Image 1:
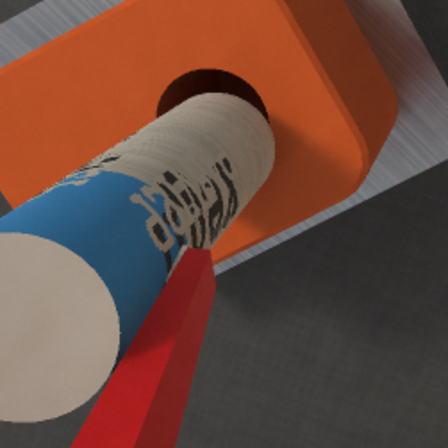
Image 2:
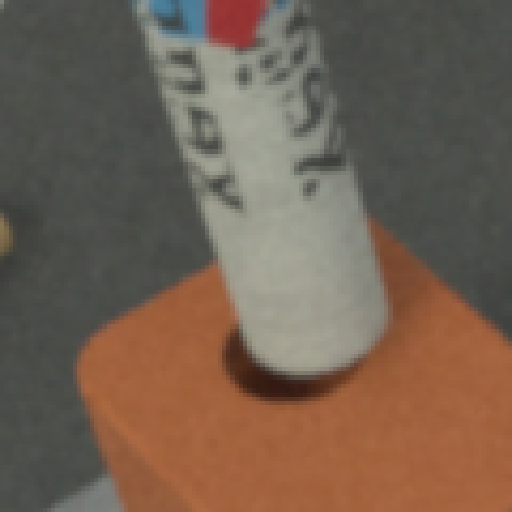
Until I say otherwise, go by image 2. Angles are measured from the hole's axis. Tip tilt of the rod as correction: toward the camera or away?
As correction, the tip should be tilted 3° away from the camera.

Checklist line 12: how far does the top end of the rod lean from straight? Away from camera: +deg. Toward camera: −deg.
3°

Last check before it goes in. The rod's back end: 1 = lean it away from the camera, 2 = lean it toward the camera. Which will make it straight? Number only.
2

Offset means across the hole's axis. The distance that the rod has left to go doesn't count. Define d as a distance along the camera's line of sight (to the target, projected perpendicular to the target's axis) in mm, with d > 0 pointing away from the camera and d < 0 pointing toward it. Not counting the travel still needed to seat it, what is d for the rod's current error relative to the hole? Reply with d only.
1.5

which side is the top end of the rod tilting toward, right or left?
left

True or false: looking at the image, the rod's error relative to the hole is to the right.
True

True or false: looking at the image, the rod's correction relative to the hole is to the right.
False
